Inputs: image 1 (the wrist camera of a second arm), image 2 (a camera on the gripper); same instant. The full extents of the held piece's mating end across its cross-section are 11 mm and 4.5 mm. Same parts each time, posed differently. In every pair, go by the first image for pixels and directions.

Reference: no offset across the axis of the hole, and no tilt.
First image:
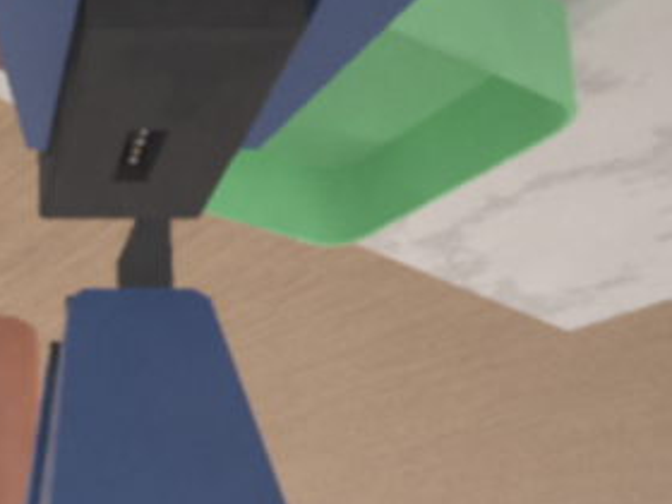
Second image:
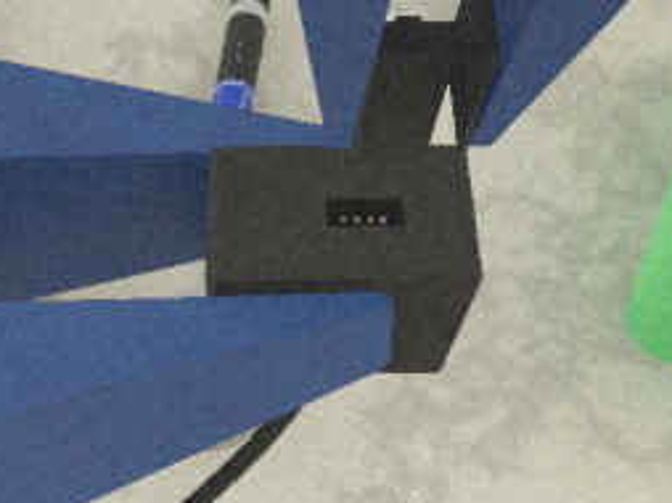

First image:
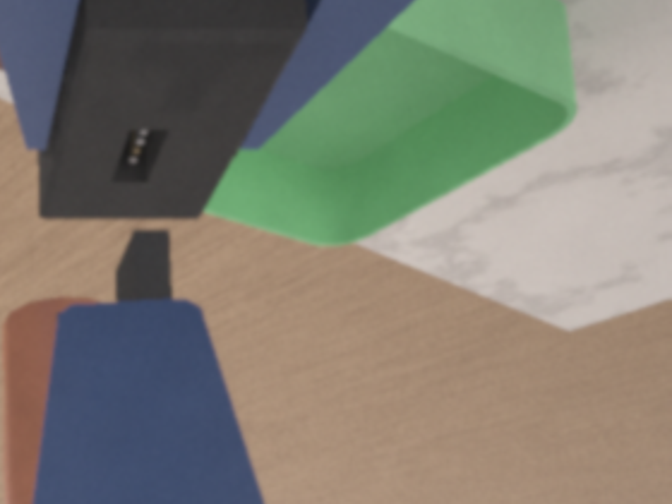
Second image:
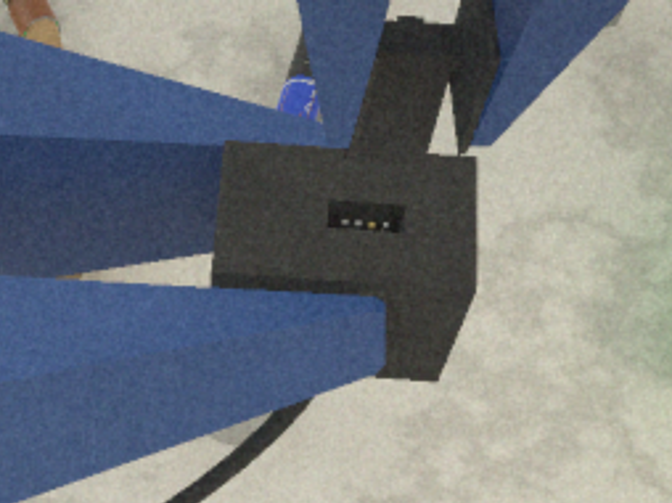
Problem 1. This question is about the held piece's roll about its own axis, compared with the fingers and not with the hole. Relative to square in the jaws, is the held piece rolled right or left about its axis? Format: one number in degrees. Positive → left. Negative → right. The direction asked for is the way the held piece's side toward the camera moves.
-6

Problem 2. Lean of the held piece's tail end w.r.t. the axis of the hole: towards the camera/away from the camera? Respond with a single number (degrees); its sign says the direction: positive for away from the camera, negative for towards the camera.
0

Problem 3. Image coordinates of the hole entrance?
[138, 157]
